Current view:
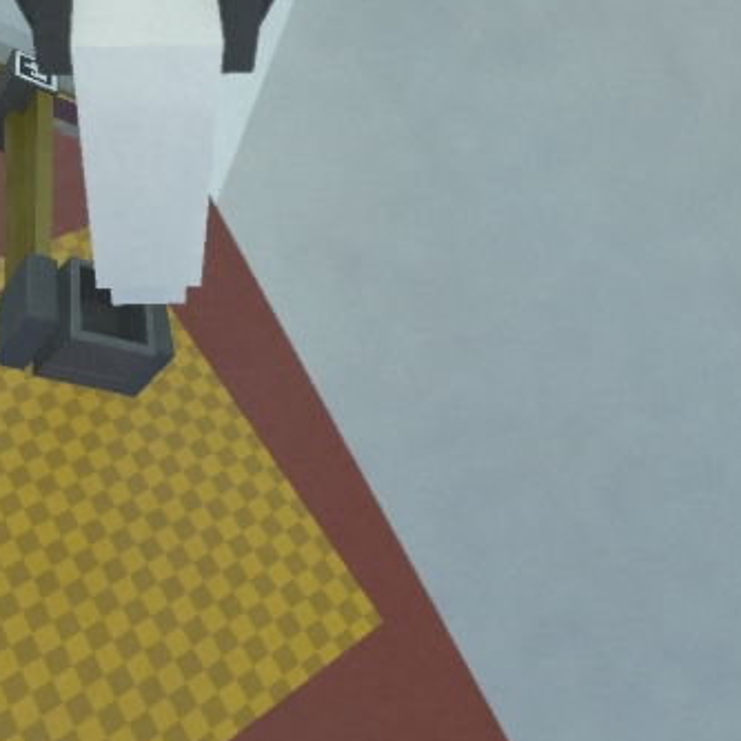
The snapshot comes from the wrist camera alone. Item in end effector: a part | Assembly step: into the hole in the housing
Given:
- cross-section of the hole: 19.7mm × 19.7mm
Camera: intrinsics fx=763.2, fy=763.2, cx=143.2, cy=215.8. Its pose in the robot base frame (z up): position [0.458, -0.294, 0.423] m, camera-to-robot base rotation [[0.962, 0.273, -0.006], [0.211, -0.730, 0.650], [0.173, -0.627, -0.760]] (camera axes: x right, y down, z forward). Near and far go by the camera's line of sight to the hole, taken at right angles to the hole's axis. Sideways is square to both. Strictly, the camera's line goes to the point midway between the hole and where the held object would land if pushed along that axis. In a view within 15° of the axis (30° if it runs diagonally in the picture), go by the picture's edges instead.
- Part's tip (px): (147, 275)
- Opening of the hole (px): (113, 304)
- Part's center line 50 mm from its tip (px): (146, 142)
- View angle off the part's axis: 33.1 deg
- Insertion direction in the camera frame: [-0.52, 0.55, 0.65]
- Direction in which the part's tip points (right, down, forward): [0.01, 0.61, 0.79]
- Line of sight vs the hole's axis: 43.0 deg
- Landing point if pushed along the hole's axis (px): (126, 295)
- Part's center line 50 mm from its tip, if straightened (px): (268, 158)
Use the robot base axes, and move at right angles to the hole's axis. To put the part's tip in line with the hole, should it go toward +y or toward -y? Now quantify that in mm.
-y, 5.1 mm
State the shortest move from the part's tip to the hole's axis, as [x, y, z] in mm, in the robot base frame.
[-2.6, -5.1, 1.5]
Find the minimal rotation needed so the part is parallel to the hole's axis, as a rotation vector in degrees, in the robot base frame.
[-9, 30, 1]
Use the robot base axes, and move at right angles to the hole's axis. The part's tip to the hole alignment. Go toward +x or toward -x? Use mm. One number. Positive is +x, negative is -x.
-2.6
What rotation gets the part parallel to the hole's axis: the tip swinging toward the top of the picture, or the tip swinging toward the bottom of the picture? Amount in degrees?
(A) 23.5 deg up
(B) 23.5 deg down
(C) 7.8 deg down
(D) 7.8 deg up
A
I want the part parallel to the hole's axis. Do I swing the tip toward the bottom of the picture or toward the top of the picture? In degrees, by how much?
Up, 23.5 deg
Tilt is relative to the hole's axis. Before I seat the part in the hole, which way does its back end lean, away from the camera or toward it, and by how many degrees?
Toward the camera, by 22.3 degrees.
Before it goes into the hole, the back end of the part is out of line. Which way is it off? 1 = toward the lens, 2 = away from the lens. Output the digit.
1
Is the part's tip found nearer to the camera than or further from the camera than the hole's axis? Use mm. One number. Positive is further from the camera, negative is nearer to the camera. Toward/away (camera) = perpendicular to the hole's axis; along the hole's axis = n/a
5.9
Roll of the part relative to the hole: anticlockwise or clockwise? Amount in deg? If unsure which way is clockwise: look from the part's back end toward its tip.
Clockwise, 2.6 deg
